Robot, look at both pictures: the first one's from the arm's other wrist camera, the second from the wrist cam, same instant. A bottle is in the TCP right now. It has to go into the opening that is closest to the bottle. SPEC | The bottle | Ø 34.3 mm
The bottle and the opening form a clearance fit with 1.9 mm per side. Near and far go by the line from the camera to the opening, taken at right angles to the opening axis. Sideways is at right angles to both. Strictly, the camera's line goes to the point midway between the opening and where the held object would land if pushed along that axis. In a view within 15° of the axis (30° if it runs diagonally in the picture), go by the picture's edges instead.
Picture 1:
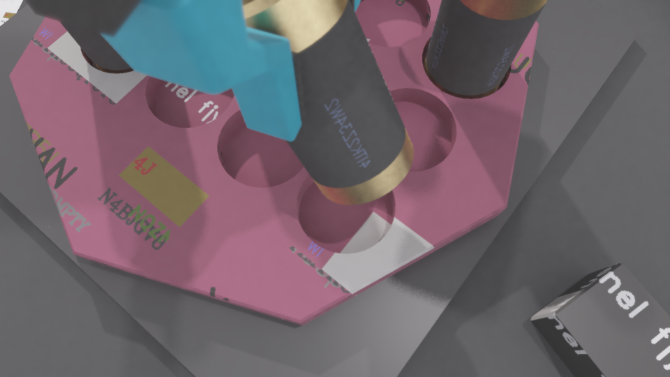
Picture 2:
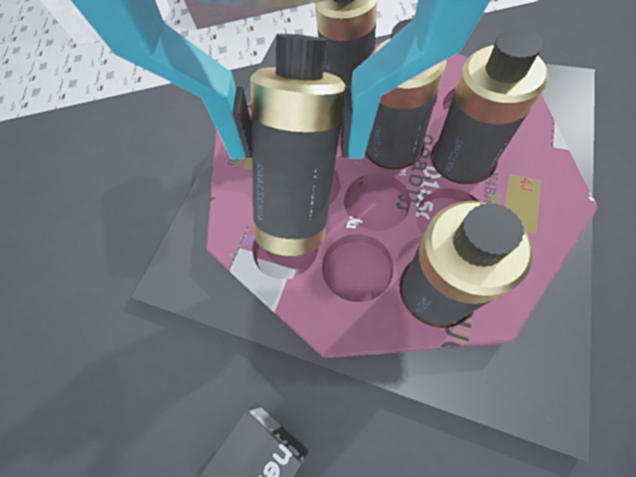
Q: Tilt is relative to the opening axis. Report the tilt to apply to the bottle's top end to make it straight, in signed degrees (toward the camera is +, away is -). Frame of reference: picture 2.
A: +23.1°
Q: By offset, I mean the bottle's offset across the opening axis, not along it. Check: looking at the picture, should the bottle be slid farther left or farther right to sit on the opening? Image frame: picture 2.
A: Farther left
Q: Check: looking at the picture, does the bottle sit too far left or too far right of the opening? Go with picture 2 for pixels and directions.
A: Too far right
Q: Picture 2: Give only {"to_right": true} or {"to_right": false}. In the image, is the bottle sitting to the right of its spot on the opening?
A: {"to_right": true}
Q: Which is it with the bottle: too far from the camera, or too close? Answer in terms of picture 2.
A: Too close to the camera, 7.3 mm.
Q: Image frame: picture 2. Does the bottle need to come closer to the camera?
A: No.
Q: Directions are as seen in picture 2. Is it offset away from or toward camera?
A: Toward
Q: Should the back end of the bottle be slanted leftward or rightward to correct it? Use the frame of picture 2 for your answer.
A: It should be slanted leftward.
